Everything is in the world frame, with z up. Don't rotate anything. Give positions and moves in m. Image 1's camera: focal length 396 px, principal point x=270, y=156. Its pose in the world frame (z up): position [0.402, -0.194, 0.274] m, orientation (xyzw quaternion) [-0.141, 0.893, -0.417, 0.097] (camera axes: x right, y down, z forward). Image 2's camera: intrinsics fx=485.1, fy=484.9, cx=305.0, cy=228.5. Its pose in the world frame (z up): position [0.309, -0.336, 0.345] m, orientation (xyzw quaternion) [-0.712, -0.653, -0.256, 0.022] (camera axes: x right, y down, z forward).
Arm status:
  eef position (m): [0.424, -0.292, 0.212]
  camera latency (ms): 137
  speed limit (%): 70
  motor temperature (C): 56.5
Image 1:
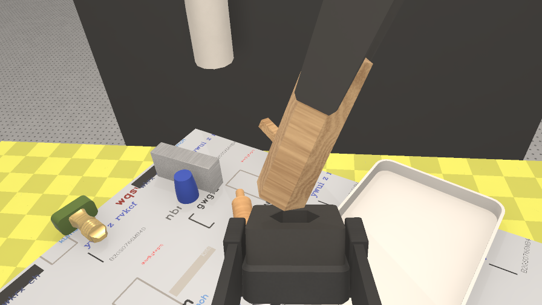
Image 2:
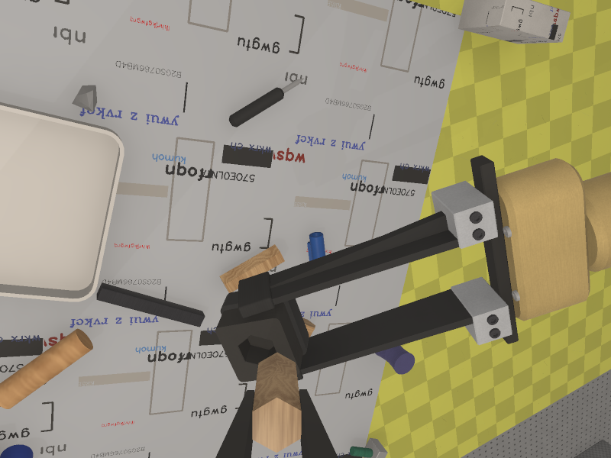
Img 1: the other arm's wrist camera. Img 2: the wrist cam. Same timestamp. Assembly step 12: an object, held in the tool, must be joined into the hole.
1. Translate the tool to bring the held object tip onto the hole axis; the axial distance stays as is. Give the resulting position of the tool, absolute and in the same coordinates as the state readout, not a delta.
[0.422, -0.301, 0.207]
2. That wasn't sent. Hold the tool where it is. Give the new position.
[0.424, -0.292, 0.212]
